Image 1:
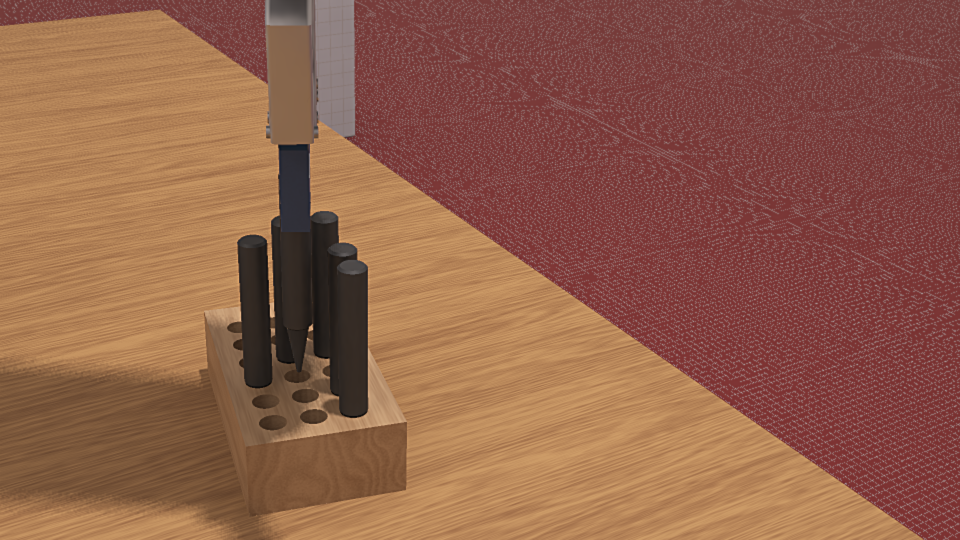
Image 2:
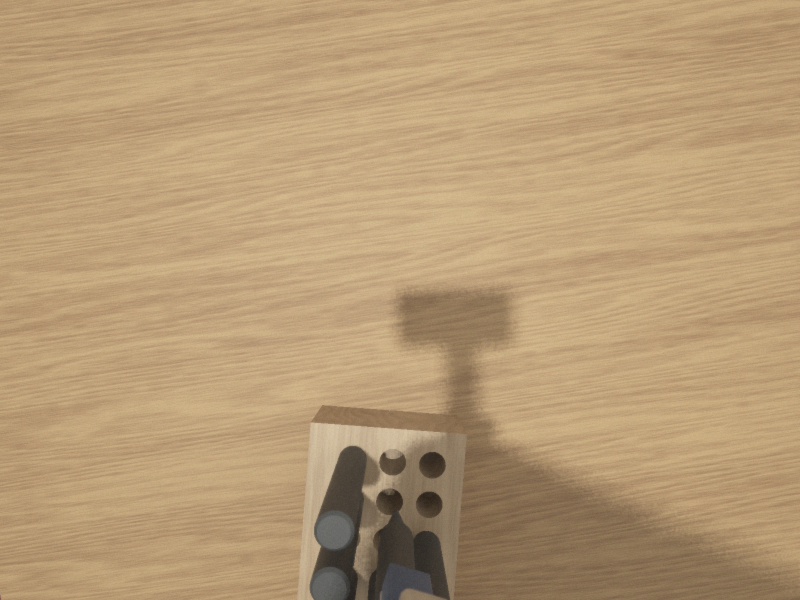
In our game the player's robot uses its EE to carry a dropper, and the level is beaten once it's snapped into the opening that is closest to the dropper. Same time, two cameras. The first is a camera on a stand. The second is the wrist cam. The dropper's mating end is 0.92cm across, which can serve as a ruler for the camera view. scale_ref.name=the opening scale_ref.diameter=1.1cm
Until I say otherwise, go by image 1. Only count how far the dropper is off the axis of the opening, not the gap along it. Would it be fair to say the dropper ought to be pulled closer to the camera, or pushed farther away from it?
pushed

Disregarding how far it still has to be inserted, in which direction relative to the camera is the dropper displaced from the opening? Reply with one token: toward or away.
toward

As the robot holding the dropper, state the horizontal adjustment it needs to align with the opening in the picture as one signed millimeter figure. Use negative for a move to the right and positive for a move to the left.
-2 mm

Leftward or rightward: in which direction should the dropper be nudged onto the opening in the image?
Rightward
